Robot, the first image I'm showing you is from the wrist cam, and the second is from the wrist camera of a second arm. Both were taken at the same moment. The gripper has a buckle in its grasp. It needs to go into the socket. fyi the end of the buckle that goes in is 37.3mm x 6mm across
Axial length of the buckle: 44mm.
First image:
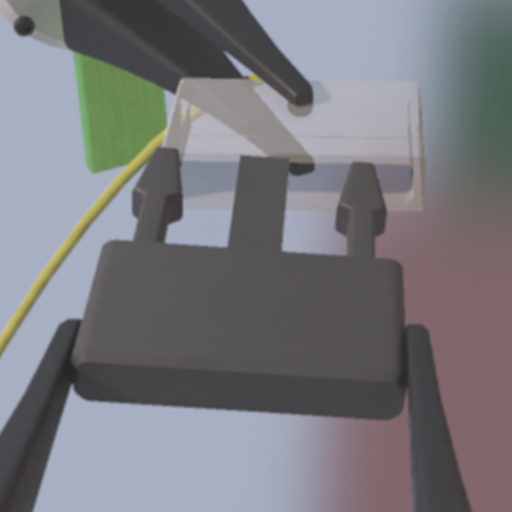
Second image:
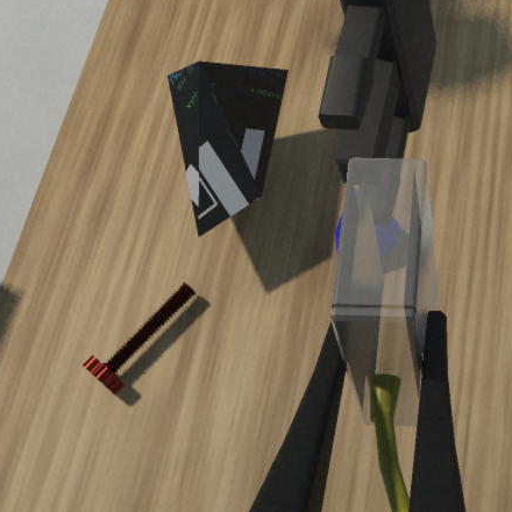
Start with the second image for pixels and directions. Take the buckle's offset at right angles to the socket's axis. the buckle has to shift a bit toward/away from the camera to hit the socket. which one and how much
away, 3 mm

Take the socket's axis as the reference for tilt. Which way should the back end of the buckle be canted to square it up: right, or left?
It should be canted left.

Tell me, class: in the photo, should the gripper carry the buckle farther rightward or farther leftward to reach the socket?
It should carry it farther rightward.
